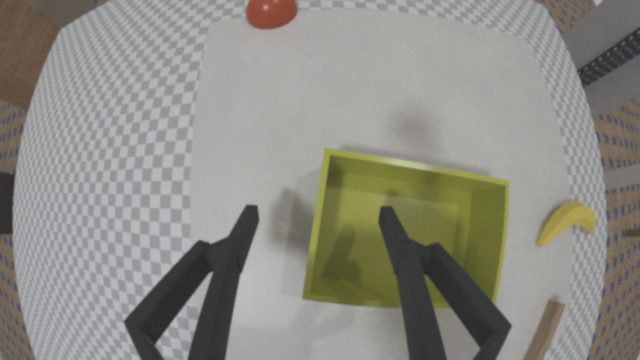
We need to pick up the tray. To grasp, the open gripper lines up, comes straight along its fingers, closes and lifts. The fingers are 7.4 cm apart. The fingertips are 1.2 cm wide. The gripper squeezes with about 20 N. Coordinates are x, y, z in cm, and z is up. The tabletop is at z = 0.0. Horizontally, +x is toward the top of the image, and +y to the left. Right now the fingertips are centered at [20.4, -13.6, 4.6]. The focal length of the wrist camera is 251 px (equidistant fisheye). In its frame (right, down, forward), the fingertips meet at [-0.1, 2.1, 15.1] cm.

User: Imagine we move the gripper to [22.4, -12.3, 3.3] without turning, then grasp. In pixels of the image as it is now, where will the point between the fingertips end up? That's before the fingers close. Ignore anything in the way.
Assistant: [299, 185]

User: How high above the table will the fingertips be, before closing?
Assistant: 3.3 cm

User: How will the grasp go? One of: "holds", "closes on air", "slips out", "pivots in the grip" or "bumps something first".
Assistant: holds

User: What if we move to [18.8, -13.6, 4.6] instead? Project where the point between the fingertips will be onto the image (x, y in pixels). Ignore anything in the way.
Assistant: [317, 240]

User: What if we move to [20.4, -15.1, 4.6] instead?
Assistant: [343, 214]
